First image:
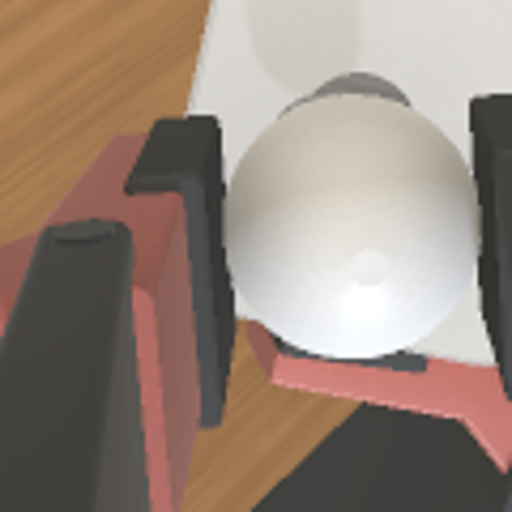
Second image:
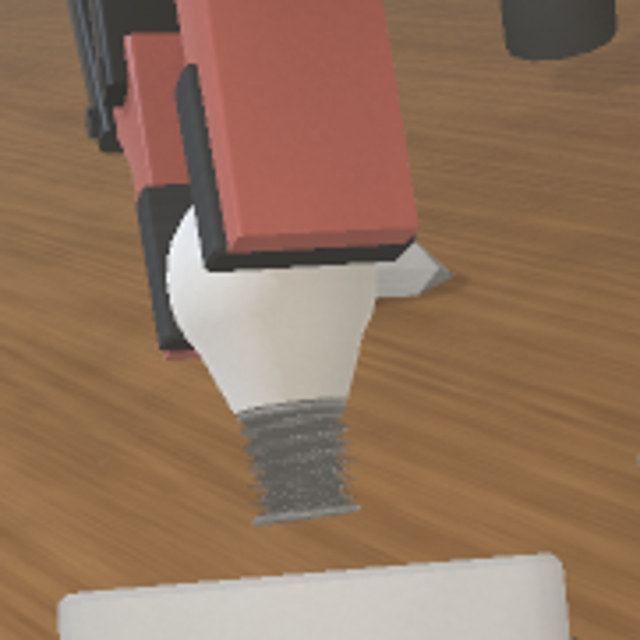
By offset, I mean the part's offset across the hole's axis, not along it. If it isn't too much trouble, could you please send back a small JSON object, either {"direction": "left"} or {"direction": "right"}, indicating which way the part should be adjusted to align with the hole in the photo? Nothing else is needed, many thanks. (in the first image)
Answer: {"direction": "right"}

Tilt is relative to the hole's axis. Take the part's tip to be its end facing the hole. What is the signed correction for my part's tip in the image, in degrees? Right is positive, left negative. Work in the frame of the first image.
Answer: 5°

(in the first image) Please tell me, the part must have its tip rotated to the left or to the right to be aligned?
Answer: To the right.

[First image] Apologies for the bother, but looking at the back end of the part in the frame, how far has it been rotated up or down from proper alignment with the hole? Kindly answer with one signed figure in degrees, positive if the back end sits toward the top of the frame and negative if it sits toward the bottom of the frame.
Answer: -5°

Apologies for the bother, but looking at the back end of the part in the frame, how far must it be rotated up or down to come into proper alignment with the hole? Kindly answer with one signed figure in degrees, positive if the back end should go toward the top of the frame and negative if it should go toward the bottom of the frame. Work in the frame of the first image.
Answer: +5°
